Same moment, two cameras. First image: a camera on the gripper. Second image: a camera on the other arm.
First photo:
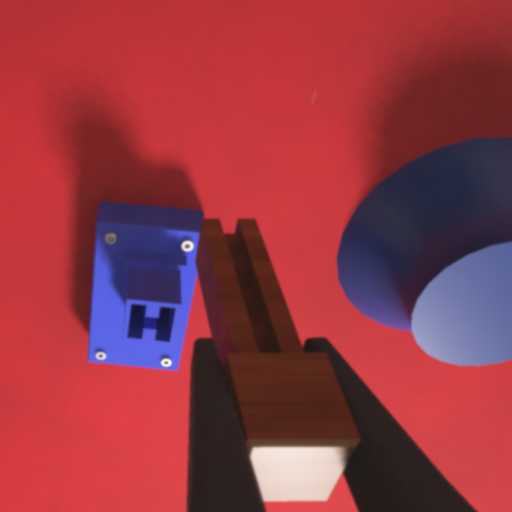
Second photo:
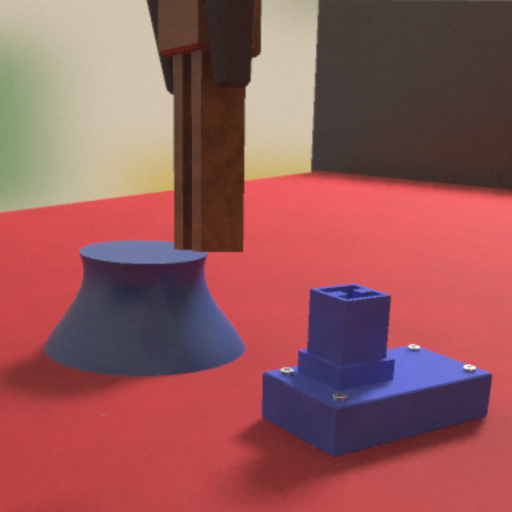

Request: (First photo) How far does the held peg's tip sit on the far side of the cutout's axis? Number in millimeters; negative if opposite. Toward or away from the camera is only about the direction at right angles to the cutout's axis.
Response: -37.7
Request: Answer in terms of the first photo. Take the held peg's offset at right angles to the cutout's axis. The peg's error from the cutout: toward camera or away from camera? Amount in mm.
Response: Toward camera, 37.7 mm.
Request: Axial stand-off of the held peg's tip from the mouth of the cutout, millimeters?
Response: 12.8 mm
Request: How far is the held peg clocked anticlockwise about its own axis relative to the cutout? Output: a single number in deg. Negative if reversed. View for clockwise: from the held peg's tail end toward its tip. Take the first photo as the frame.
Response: 2
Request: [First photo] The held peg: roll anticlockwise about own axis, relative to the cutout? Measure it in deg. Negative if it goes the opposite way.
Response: 2
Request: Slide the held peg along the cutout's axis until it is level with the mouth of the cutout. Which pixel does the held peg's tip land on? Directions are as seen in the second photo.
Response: [208, 294]
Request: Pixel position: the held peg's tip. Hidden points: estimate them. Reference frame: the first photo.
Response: [224, 240]
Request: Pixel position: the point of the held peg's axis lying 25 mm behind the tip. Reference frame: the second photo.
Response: [209, 159]
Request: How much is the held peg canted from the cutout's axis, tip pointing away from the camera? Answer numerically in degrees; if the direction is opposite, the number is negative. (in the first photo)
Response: -5
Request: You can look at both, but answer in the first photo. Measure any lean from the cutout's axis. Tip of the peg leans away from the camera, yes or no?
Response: No
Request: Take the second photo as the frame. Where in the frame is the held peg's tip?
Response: [208, 250]
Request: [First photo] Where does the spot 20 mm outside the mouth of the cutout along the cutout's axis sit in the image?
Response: [149, 363]
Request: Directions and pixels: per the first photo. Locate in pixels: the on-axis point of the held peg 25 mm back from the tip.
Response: [241, 300]
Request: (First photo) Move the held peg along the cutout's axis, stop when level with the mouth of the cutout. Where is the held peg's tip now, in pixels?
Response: [221, 218]
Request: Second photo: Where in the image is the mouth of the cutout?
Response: [350, 292]
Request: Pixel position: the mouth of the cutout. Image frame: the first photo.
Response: [150, 323]
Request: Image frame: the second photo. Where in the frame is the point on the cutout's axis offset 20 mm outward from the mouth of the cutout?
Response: [354, 226]
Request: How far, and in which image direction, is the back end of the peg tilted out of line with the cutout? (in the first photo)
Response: 6° to the right
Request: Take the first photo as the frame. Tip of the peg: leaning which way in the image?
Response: Left
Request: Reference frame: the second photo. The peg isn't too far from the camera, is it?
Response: No, it isn't.
